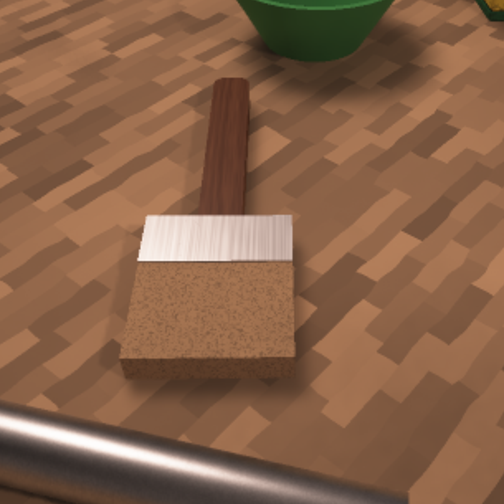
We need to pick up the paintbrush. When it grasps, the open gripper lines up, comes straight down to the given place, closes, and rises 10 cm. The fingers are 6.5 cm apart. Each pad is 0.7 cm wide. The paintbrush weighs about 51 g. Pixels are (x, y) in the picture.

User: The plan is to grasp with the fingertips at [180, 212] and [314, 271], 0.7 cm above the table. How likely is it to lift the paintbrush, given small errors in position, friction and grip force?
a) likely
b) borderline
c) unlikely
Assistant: a
